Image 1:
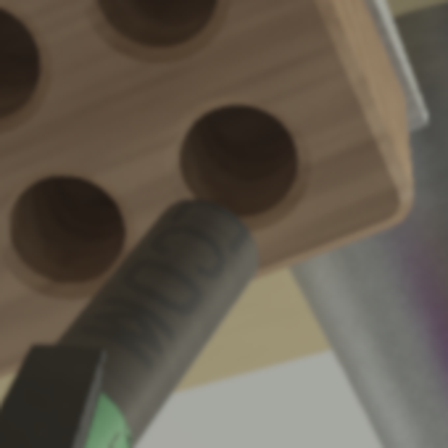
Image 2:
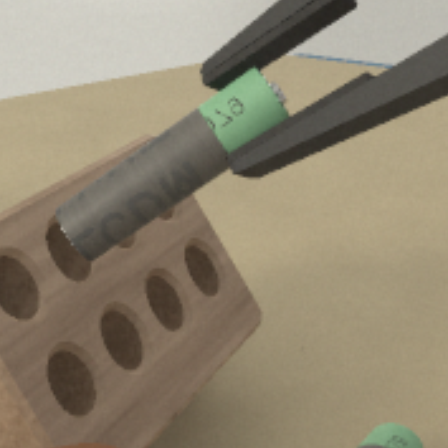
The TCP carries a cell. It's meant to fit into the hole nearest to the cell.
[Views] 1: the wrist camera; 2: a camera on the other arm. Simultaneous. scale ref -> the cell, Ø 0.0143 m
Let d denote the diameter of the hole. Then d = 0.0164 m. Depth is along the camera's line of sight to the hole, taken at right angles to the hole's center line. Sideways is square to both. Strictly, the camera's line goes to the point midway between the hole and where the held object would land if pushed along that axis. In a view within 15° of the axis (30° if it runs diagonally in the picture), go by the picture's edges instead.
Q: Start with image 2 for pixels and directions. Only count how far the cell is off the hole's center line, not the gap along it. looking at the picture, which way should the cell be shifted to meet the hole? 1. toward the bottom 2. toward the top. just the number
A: 1
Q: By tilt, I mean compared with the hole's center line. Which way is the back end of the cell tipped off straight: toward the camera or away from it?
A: The back end is tipped away from the camera.
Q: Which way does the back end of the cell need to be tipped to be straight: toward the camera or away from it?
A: The back end needs to be tipped toward the camera.
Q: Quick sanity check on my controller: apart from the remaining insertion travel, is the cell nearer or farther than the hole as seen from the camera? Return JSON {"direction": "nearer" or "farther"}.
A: {"direction": "farther"}
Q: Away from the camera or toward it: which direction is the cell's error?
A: Away from the camera.
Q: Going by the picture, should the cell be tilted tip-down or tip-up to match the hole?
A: tip-up
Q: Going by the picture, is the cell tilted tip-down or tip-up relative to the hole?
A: tip-down
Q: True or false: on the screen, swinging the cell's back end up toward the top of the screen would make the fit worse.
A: True
